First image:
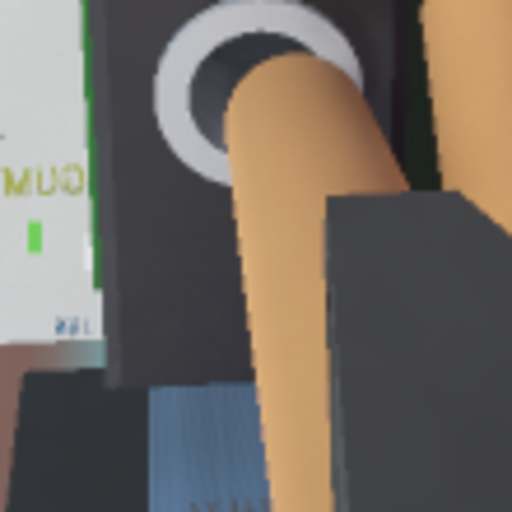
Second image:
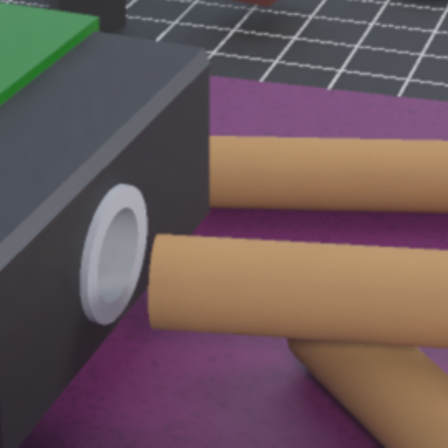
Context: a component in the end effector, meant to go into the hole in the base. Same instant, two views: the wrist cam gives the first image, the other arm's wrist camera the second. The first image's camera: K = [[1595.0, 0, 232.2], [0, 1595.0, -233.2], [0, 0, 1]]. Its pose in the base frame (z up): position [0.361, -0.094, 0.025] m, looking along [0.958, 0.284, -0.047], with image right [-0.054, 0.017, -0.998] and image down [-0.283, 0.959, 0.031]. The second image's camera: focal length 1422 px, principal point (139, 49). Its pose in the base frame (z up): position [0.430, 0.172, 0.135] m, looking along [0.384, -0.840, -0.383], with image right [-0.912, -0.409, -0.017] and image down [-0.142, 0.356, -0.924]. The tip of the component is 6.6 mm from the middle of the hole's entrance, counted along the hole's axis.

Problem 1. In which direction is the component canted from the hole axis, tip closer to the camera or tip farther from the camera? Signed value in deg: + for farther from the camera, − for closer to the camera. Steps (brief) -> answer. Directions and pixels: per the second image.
If it were straight, the component would be seen about 70° from end-on
It's seen about 82° from end-on
Its rear end leans 82 - 70 = 12° farther from the camera, so its tip points closer to the camera
So: -12
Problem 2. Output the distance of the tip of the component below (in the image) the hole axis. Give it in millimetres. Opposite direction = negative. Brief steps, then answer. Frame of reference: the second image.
Tip at (155, 281), hole at (118, 254)
Gap along the axis ≈ 6.6 mm
Pushed straight in, it lands at (118, 273)
Its miss has a component of 18.0 px down in the image
Scale that way ≈ 6.16 px/mm
Offset = 18.0 / 6.16 = 2.9 mm
So: 2.9
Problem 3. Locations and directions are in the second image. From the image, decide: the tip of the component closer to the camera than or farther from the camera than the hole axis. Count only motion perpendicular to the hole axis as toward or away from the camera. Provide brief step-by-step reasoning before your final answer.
The second image: tip at (155, 281), hole at (118, 254)
The first image: tip at (297, 125), hole at (259, 96)
Let g be the gap along the axis, d the offset away from the second image's camera, and s the offset downward in the second image
s ≈ 2.9 mm
In the second image it looks 6.9 mm out along the axis: 0.93 g + 0.37 d = 6.9
In the first image it looks 3.5 mm out along the axis: 0.48 g - 0.67 d + 0.57 s = 3.5
Solving: g = 6.6 mm, d = 2.0 mm
So: farther
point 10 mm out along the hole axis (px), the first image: (266, 142)
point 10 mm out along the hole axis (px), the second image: (174, 267)
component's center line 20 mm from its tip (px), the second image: (278, 289)
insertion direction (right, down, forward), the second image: [-0.91, -0.14, 0.38]
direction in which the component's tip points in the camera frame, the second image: [-0.99, -0.03, 0.16]
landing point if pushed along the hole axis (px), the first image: (291, 95)
